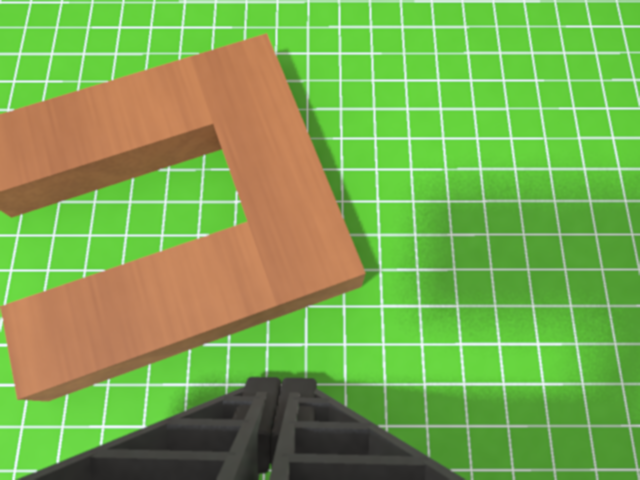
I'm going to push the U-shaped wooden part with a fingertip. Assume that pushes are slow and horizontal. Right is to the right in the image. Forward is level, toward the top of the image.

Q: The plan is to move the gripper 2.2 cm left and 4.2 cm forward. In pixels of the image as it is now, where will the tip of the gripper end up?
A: (205, 237)

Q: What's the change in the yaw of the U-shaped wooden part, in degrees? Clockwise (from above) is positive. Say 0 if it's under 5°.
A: 0

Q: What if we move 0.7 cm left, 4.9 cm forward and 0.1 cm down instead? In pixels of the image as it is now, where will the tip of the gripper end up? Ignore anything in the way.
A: (262, 213)

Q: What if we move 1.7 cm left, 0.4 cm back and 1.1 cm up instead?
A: (206, 411)
